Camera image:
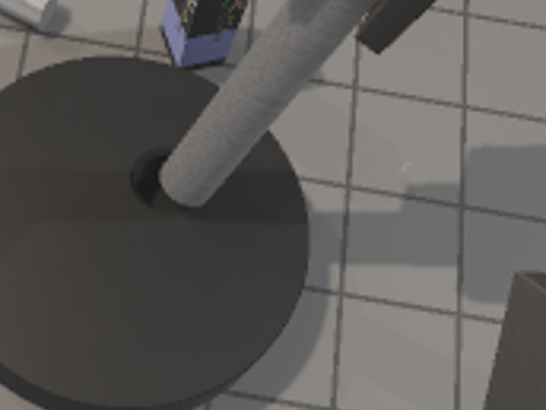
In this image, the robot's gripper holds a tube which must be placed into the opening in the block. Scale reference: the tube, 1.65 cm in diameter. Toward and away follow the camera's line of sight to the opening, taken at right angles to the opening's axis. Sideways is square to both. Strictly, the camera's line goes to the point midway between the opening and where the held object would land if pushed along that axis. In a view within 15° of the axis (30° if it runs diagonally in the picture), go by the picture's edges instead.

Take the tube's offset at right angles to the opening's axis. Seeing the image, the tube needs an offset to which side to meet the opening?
The left
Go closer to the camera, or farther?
Farther.
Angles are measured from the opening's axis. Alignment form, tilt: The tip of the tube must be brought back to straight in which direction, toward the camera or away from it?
The tip must be brought back 15.6° away from the camera.
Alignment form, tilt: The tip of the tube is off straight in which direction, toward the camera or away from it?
The tip is off straight by 15.6° toward the camera.
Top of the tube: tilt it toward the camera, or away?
Toward
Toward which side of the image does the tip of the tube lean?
Left
